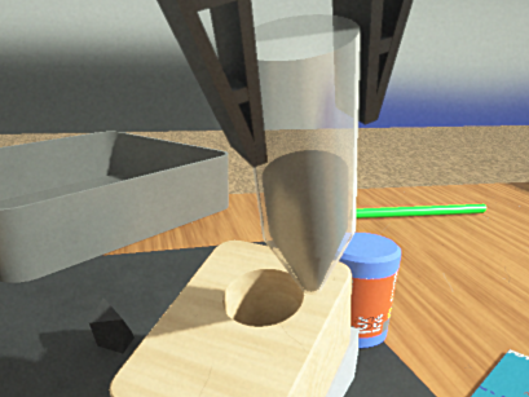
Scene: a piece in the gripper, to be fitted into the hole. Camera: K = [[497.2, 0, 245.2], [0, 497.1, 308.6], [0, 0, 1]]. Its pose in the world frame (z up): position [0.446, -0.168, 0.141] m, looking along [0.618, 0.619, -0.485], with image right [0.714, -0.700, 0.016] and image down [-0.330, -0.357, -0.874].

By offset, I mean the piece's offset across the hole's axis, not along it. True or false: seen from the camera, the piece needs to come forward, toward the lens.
False
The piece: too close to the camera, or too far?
Too close
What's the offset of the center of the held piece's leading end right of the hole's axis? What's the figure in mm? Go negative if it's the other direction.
17.5
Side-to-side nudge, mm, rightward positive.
-17.5 mm
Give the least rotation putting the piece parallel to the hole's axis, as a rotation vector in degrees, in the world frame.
[0, 0, 0]
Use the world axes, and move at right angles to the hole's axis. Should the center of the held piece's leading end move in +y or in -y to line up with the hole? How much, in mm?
+y, 16.6 mm
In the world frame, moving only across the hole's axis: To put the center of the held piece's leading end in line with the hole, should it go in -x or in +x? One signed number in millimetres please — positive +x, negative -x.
-8.2
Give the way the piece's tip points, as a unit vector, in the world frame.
[0.31, 0.10, -0.94]
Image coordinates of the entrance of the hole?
(263, 296)
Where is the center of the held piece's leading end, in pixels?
(311, 287)
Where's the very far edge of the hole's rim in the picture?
(261, 269)
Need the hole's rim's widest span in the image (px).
82 px
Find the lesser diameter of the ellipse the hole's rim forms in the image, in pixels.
57 px
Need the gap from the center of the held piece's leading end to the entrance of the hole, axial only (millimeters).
7.5 mm
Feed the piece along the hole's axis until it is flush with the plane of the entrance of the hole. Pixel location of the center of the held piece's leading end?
(312, 302)
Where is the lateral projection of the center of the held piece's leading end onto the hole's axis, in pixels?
(260, 281)
